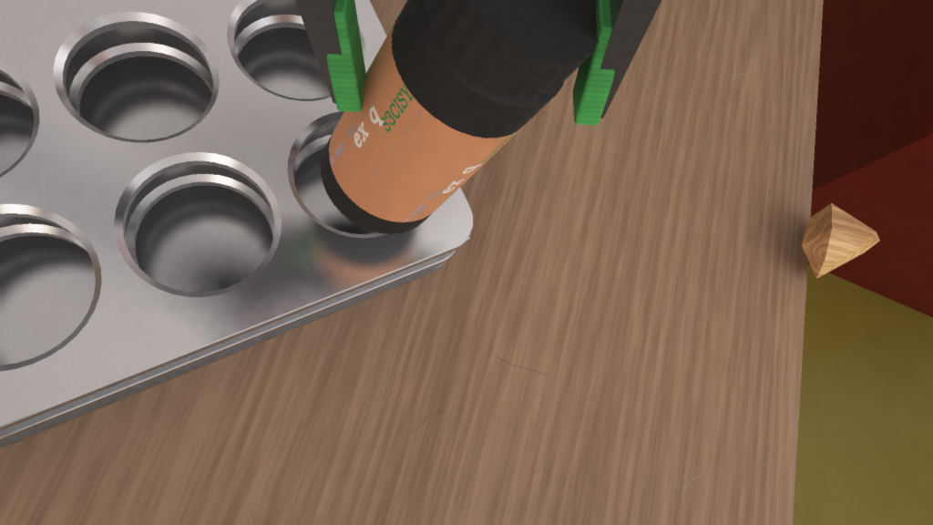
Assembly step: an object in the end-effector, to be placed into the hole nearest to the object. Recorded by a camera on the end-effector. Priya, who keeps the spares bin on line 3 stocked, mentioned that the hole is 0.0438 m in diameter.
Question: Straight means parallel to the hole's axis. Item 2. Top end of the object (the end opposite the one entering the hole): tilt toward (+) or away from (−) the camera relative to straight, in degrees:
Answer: -7°
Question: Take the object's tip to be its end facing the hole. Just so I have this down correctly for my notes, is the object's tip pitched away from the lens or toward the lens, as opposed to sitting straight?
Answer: Toward
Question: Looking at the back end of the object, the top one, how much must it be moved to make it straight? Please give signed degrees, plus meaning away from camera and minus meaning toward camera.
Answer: -7°
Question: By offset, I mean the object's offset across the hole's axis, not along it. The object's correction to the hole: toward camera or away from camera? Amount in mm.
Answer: Away from camera, 6.1 mm.
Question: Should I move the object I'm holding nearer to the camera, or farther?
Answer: I should move it farther.
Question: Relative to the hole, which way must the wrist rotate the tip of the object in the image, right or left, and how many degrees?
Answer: Right, 8 degrees
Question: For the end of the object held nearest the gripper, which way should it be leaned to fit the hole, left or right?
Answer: left
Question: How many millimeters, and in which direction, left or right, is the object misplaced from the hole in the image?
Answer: 6.9 mm, right
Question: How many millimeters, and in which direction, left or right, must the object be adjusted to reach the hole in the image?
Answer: 6.9 mm, left
